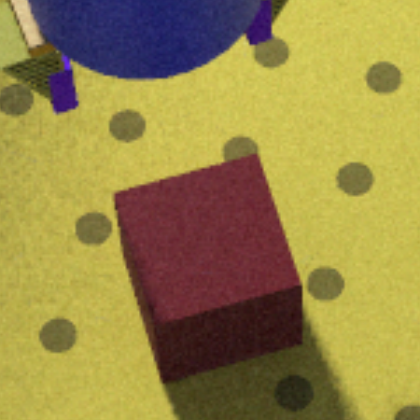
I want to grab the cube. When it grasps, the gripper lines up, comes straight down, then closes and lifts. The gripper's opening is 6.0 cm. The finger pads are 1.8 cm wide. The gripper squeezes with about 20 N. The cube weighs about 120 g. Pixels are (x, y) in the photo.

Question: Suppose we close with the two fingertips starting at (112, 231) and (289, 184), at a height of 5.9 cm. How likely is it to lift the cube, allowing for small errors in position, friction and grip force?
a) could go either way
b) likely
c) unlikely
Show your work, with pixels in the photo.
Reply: Way in: clear.
Between the pads: nothing. They close 0.8 cm short of it.
Answer: c
